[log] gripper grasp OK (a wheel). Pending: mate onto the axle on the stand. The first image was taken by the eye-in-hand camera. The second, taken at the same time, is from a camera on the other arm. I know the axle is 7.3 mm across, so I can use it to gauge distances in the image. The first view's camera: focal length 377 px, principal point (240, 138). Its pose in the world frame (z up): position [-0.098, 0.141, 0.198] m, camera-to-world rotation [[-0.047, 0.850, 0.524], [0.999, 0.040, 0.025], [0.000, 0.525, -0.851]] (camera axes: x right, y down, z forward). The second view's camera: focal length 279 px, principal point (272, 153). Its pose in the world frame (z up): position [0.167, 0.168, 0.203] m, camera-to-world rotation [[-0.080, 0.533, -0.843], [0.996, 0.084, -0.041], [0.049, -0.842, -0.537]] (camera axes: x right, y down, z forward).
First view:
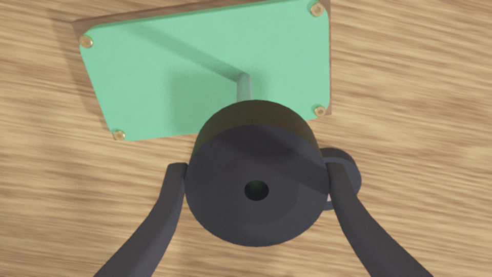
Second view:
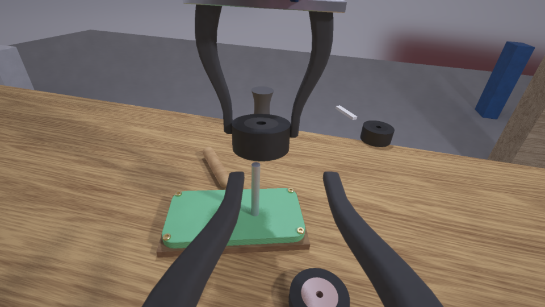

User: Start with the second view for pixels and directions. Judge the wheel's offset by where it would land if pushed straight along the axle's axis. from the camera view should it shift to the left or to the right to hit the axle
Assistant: to the left
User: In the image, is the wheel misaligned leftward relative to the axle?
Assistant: No
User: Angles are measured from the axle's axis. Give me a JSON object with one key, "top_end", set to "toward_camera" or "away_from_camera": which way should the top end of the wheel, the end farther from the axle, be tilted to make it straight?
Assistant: {"top_end": "toward_camera"}
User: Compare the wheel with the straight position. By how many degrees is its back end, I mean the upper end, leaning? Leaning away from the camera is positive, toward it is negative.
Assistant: +6°
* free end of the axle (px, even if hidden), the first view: (244, 133)
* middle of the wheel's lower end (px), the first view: (255, 157)
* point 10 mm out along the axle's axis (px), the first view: (245, 147)
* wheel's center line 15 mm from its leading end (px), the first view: (256, 179)
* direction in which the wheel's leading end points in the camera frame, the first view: [0.02, -0.43, 0.90]
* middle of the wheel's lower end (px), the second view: (260, 148)
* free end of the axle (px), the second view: (255, 164)
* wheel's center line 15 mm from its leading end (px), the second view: (261, 131)
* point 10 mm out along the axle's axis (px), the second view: (256, 154)
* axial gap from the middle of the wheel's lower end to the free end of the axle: 15.9 mm
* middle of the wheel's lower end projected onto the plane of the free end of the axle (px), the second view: (260, 165)
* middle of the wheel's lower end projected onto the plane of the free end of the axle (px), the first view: (254, 134)
